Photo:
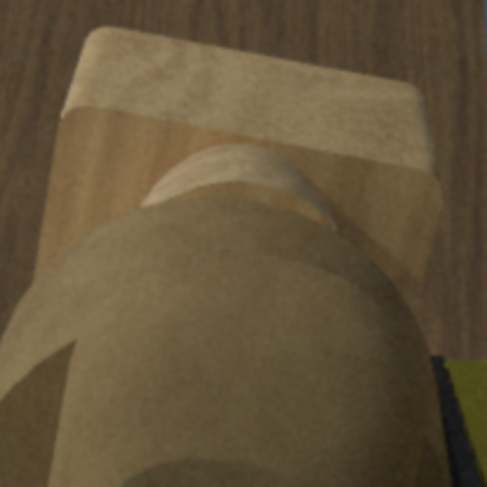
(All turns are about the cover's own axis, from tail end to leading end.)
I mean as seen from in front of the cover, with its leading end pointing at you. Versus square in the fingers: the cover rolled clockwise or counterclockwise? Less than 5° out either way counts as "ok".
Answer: Counterclockwise
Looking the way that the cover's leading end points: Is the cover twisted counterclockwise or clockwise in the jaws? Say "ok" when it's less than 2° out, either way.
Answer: Clockwise
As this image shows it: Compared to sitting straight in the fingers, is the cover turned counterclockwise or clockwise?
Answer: Clockwise
